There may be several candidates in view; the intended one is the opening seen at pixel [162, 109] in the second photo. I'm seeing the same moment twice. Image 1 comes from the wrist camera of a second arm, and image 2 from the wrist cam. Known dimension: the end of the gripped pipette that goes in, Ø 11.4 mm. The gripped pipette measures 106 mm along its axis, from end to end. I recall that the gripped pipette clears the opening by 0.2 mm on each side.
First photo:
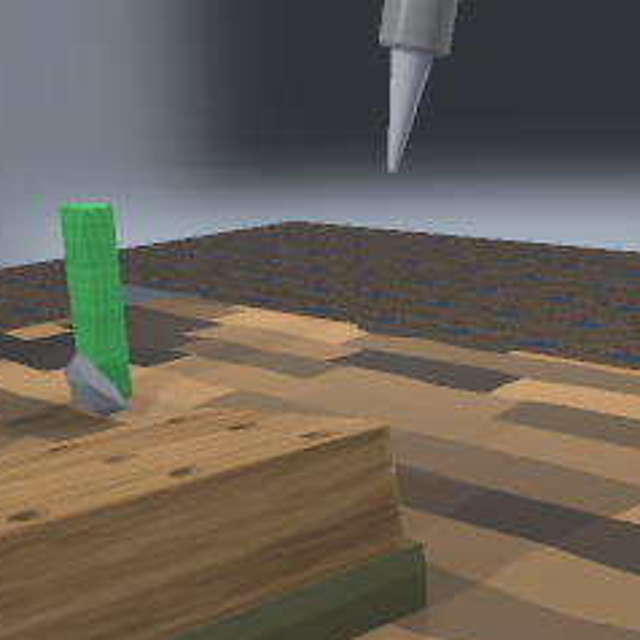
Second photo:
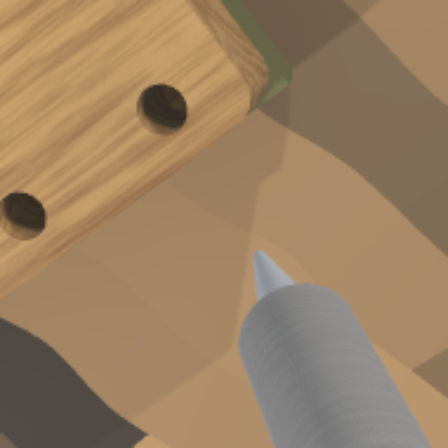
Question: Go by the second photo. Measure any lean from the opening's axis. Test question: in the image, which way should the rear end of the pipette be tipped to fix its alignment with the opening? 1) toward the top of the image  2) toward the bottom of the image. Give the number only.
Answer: 1
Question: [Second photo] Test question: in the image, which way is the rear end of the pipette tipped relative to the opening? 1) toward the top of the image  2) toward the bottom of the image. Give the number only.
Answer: 2
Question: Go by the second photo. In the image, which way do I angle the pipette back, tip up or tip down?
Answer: Tip down
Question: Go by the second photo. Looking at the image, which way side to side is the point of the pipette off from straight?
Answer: Left
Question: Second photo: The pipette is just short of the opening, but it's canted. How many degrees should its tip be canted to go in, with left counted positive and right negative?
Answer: -17°
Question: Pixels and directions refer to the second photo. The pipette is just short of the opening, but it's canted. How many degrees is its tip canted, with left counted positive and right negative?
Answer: +17°
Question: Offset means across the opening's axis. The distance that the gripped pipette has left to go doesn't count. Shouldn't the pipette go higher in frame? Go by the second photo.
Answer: Yes
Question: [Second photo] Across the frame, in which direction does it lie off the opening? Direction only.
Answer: right
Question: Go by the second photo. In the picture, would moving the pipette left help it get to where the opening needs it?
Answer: Yes
